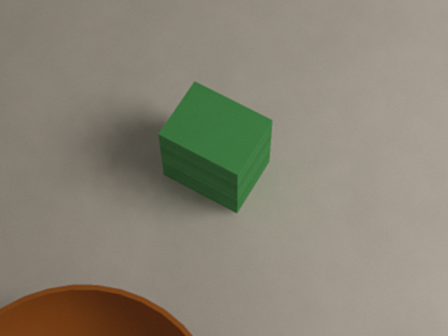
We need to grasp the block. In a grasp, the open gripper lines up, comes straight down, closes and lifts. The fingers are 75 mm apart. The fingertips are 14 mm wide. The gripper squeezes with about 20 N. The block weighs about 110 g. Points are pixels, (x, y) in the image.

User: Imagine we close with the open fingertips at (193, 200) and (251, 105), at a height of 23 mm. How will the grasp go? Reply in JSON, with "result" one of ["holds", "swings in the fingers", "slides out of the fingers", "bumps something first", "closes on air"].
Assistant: {"result": "holds"}
